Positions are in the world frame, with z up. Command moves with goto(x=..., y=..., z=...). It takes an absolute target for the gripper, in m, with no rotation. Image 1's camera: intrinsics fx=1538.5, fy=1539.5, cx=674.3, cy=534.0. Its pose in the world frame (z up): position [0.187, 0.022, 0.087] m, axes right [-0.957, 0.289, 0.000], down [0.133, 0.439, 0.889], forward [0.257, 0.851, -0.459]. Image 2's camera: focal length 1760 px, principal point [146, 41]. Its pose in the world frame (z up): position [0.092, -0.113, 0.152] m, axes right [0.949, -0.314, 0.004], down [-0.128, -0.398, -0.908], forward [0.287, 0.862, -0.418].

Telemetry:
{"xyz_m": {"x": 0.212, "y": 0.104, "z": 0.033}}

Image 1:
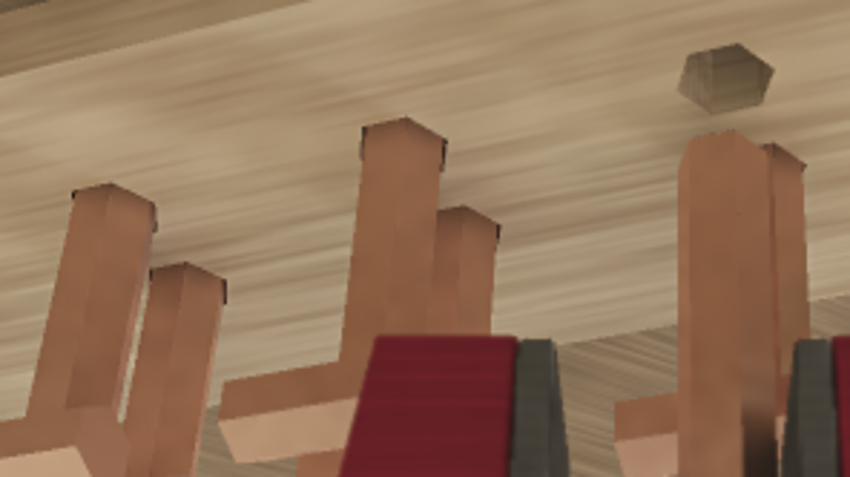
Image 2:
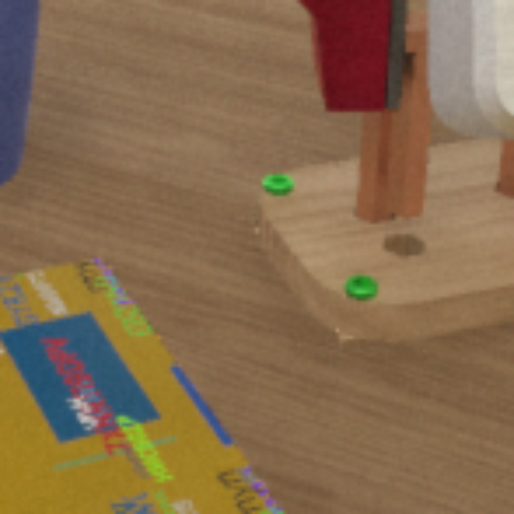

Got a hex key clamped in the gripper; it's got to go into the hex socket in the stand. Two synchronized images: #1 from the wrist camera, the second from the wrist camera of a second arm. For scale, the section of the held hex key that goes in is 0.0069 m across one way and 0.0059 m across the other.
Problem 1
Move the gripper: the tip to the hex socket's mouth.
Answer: goto(x=0.211, y=0.102, z=0.028)
